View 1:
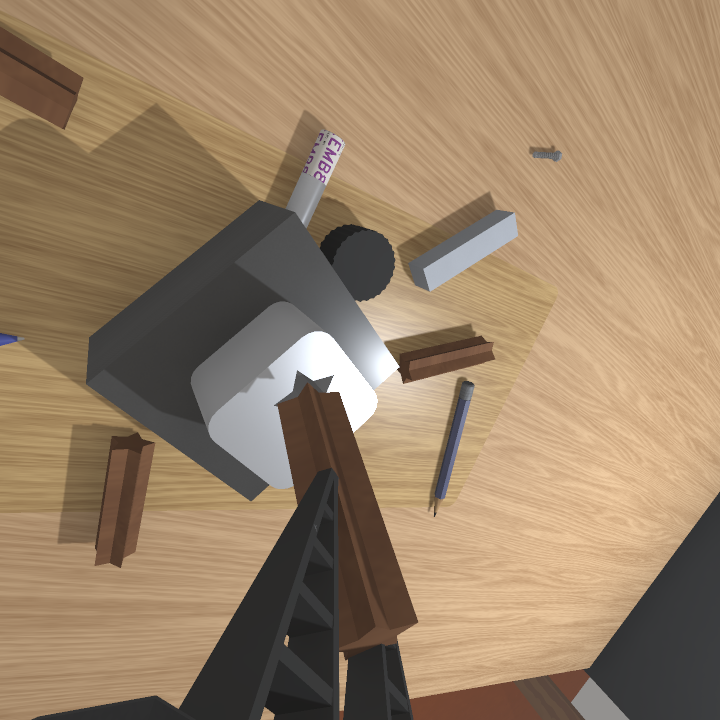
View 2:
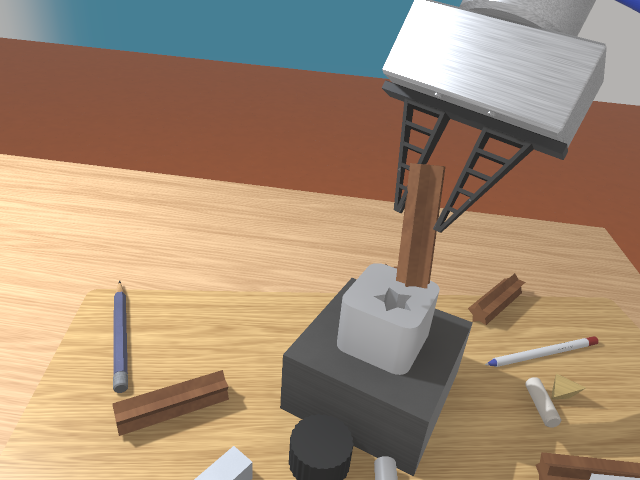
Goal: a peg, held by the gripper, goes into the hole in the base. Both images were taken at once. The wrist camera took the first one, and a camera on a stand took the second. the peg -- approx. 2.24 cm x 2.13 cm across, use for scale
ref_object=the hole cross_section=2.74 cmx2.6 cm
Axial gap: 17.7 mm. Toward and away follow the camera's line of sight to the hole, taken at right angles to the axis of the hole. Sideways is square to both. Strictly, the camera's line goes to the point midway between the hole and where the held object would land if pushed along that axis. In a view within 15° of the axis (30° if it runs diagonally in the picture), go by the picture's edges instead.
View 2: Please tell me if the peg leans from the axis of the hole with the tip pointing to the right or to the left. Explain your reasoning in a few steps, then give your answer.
Tip at (413, 283)
50 mm back along its center line: (423, 207)
If it were straight, that would be at (428, 216)
The difference has a component of 6.0 px to the left
At about 1.65 px/mm, that's 6.0 / 1.65 = 3.6 mm
Its back end leans asin(3.6 / 50) = 4° that way, so its tip points to the right
Final answer: Right

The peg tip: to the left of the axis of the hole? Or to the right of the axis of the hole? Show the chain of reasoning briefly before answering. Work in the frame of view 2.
Tip at (413, 283), hole at (394, 299)
Gap along the axis ≈ 17.7 mm
Pushed straight in, it lands at (409, 305)
Its miss has a component of 15.5 px to the right
Scale that way ≈ 1.51 px/mm
Offset = 15.5 / 1.51 = 10.3 mm
Final answer: Right

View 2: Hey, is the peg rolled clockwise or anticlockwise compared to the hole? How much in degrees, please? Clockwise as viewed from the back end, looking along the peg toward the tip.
Clockwise, 10°

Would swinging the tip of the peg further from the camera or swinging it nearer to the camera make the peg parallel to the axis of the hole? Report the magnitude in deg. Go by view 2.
Further, 20°

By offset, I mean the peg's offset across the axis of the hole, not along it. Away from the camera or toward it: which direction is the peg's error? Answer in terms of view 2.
Toward the camera.

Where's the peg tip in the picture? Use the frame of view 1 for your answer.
(309, 404)

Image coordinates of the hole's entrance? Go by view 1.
(307, 398)

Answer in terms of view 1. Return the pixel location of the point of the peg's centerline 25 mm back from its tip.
(324, 461)

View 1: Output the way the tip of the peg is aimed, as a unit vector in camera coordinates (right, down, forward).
[-0.28, -0.67, 0.69]

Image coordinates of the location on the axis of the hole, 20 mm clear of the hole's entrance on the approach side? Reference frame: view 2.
(398, 275)

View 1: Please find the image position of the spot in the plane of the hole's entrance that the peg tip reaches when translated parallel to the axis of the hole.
(292, 383)

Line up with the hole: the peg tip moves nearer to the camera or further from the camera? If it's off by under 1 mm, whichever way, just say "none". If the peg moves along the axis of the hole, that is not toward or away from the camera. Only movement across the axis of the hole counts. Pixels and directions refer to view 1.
Further

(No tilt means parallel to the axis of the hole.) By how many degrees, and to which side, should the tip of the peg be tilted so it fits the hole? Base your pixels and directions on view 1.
18° to the left

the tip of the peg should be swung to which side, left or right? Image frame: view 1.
left
